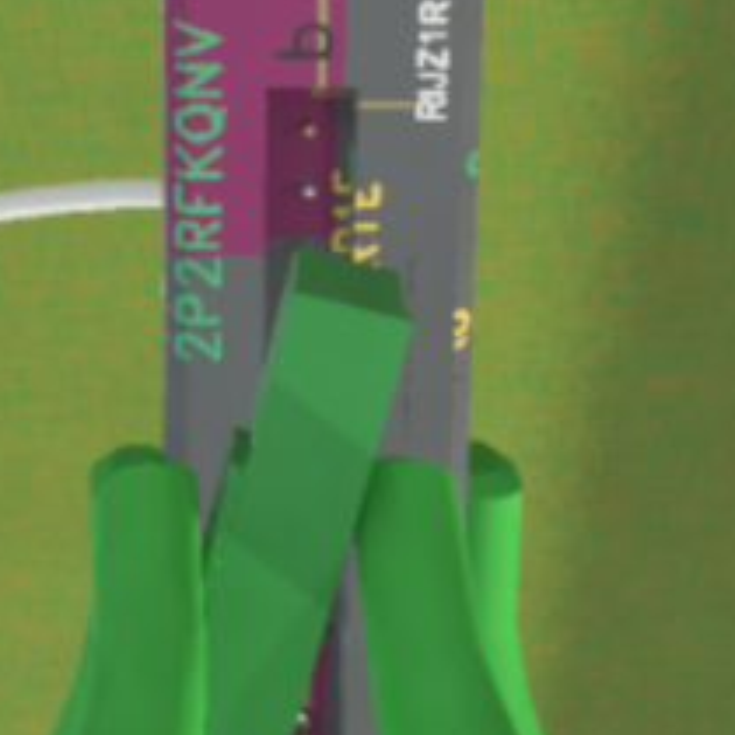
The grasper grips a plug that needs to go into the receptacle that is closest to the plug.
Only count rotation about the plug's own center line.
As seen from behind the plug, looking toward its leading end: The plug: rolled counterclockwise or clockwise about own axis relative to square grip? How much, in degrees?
clockwise, 14°

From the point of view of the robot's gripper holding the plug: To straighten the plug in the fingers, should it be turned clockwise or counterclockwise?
counterclockwise

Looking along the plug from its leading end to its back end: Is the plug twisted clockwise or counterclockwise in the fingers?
counterclockwise

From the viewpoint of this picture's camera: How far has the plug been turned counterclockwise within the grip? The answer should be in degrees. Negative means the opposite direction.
-14
